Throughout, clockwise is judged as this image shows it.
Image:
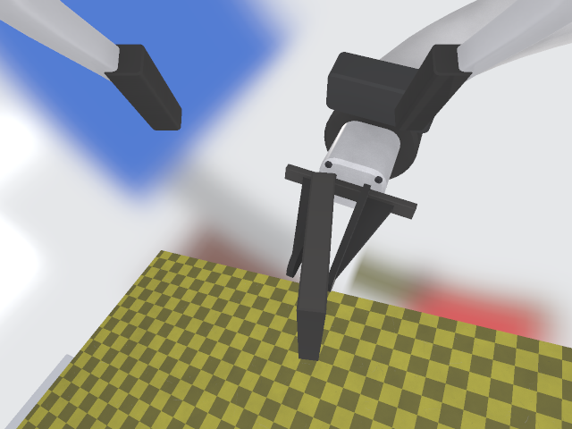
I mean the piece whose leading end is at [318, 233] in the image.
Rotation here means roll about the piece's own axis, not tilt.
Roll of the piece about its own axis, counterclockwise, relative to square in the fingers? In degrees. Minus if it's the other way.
+15
